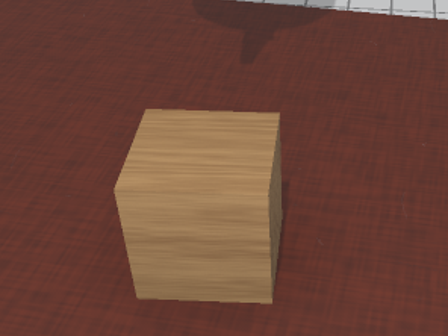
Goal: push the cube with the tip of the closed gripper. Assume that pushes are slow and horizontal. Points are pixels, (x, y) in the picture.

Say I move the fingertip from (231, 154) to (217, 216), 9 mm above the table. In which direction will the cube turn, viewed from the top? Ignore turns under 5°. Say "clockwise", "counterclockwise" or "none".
none
